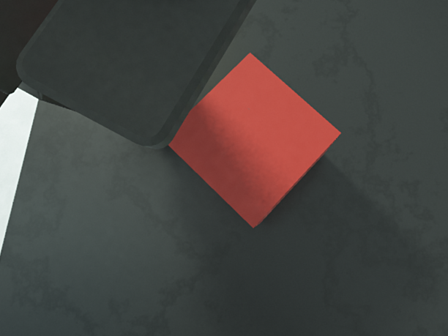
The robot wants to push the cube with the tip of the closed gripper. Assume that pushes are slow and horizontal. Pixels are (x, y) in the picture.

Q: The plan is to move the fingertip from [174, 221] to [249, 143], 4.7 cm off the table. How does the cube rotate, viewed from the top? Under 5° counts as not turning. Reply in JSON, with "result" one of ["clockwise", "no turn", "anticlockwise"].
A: {"result": "no turn"}
